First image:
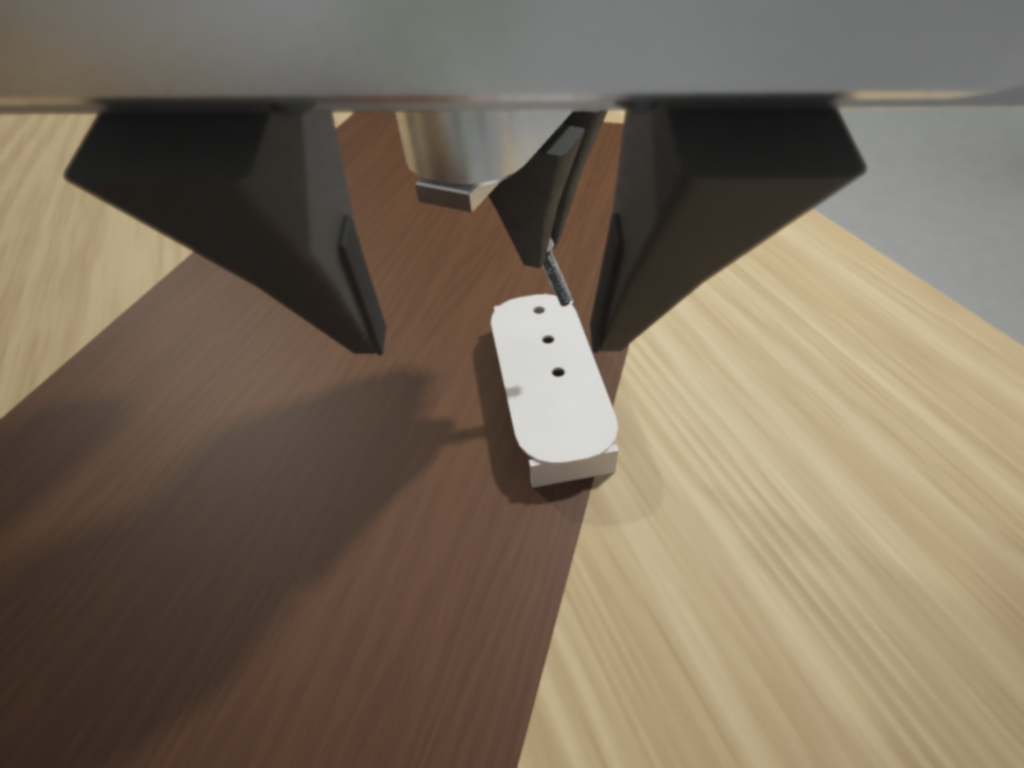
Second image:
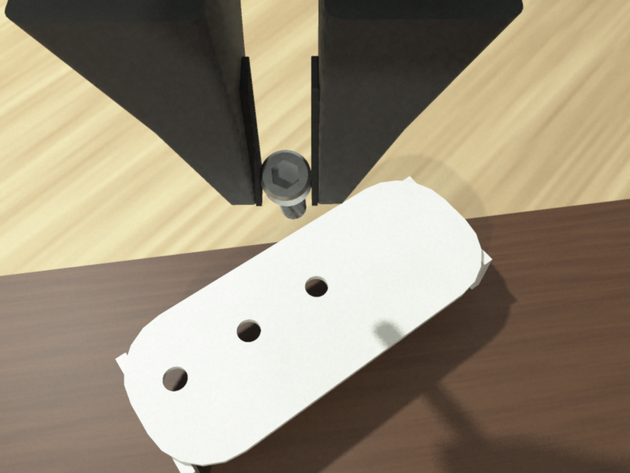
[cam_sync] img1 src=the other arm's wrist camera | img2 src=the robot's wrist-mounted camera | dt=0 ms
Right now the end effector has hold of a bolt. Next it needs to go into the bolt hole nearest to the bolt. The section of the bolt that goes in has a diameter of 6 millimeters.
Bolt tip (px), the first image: [566, 303]
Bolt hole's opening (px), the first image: [558, 372]
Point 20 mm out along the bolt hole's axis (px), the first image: [558, 341]
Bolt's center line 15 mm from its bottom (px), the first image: [553, 273]
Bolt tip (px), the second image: [293, 207]
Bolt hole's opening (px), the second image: [316, 286]
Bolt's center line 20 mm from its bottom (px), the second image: [288, 188]
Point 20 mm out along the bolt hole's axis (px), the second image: [316, 252]
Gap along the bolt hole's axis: 38.2 mm
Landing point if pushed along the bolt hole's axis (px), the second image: [297, 281]
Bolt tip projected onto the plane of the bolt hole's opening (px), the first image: [565, 365]

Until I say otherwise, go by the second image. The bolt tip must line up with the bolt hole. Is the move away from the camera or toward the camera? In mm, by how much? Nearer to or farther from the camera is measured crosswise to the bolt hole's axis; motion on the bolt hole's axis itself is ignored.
1.8 mm toward

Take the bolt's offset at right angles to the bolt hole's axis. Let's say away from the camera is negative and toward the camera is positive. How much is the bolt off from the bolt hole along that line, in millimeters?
-1.8 mm

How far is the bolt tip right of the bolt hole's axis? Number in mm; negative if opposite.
-5.4

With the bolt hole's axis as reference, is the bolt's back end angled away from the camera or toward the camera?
Toward
